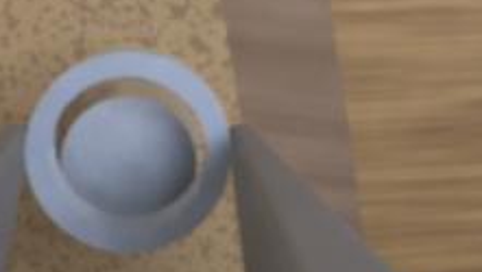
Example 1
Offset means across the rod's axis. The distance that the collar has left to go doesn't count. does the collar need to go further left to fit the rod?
yes
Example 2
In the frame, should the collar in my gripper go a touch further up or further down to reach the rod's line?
down
